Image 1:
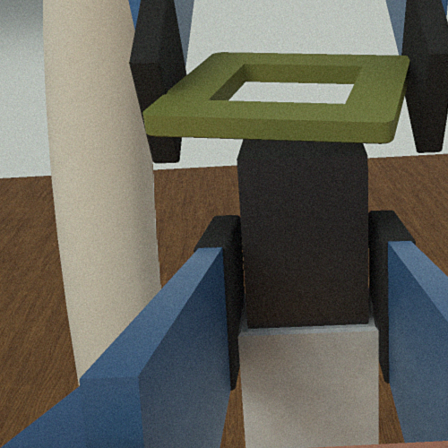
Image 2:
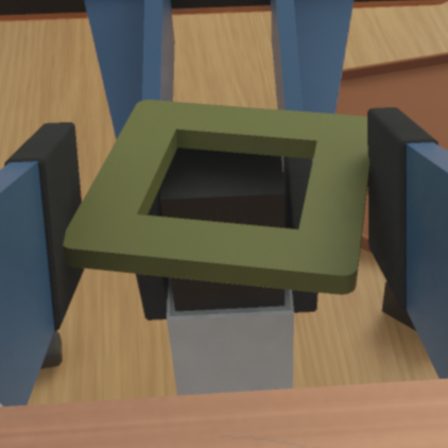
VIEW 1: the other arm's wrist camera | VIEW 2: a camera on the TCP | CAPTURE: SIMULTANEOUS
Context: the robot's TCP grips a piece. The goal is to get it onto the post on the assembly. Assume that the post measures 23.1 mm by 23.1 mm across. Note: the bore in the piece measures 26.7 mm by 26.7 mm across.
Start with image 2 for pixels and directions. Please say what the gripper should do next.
Swing the piece's top 8° toward the camera, pivoting on its lower end. Twist it 12° counterclockwise, as seen from its top. Move the piece 1.6 mm left and 16.6 mm away from the camera. Then push it straight on.
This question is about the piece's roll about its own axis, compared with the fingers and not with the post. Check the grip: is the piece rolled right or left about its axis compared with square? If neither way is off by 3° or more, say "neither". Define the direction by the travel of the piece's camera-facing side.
Left
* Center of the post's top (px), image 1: (302, 143)
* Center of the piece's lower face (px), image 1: (291, 101)
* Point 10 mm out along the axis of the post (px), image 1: (300, 90)
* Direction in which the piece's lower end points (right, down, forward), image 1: [0.02, 0.88, 0.47]
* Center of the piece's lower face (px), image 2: (233, 194)
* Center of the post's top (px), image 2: (222, 155)
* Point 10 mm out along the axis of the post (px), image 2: (219, 115)
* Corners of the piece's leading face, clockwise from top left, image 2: (141, 116), (373, 135), (355, 297), (60, 267)
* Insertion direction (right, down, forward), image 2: [0.01, 0.74, 0.67]
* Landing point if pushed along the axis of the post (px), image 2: (234, 215)
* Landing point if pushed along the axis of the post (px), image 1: (292, 126)
